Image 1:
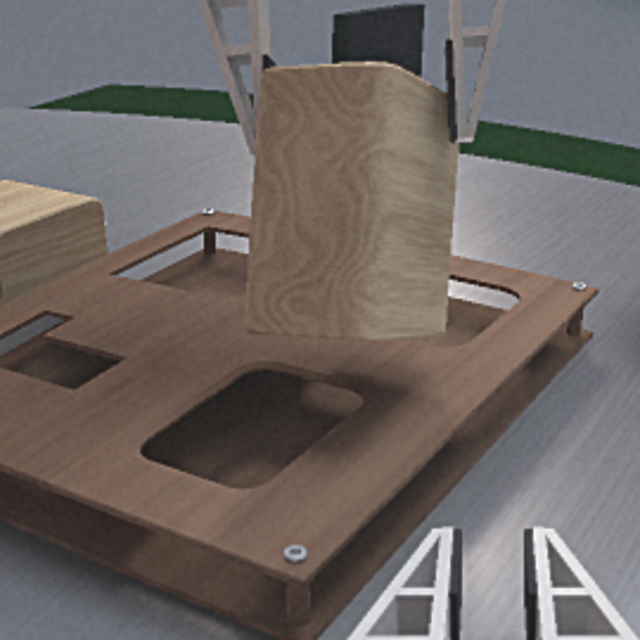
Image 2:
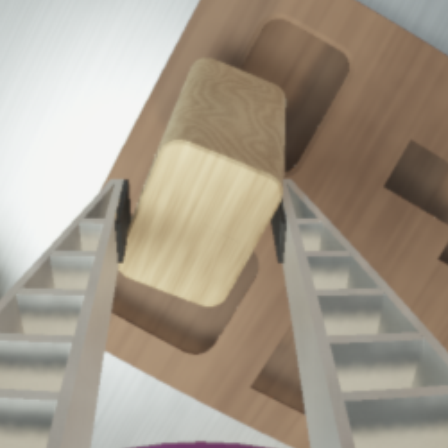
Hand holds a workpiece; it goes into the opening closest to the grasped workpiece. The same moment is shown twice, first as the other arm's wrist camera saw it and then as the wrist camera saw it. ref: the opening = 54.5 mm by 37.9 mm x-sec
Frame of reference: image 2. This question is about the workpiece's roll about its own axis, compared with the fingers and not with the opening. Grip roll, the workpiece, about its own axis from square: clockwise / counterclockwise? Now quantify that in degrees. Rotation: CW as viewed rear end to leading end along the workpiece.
clockwise, 21°
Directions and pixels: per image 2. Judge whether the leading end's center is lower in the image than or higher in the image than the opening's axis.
lower
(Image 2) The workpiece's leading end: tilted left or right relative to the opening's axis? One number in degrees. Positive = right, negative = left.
2
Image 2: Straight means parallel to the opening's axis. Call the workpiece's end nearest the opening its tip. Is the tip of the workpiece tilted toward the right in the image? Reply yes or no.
yes
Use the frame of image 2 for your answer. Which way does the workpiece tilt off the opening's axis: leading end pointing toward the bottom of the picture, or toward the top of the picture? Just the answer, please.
up
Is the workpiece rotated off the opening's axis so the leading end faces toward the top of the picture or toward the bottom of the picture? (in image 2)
up
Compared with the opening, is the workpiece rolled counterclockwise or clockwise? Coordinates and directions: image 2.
counterclockwise
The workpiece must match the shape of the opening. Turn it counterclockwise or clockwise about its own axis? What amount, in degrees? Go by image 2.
clockwise, 5°
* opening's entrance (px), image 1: [254, 418]
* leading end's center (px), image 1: [350, 333]
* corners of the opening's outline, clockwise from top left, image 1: [127, 449], [257, 359], [374, 391], [252, 492]
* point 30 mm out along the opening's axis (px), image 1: [248, 307]
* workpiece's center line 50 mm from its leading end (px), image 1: [363, 136]
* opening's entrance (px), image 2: [280, 96]
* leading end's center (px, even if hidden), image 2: [217, 131]
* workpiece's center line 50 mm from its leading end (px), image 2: [200, 206]
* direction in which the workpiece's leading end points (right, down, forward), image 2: [0.12, -0.53, 0.84]
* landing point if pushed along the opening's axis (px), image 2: [220, 127]
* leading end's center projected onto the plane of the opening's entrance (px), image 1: [350, 395]
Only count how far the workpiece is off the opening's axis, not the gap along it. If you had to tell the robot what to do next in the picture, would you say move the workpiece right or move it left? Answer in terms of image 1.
I'd say move it left.
